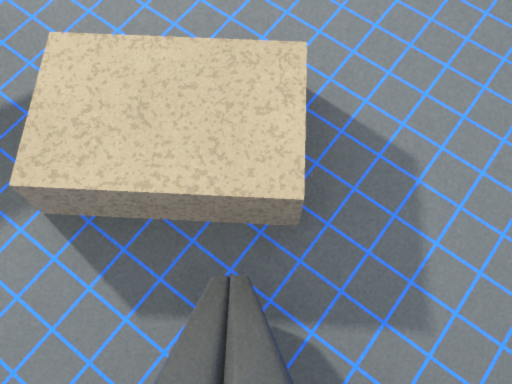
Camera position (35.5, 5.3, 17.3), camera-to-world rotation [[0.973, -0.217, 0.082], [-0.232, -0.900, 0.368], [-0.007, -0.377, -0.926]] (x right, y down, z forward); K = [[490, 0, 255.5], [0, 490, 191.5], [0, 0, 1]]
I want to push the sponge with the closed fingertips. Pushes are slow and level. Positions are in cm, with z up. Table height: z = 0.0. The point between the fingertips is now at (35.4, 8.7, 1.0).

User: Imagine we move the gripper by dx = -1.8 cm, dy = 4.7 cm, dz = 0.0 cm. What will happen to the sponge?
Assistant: It slides, and turns clockwise by about 10° (seen from above).

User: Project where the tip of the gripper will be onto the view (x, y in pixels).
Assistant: (154, 171)

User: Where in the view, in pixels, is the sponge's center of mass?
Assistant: (173, 128)

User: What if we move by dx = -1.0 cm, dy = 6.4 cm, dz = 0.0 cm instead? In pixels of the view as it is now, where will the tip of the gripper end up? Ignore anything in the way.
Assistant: (168, 128)

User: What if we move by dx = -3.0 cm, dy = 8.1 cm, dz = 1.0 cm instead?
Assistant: (103, 86)

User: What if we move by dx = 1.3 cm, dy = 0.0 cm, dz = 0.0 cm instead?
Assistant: (268, 277)

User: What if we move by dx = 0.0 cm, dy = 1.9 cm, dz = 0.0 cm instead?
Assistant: (218, 231)
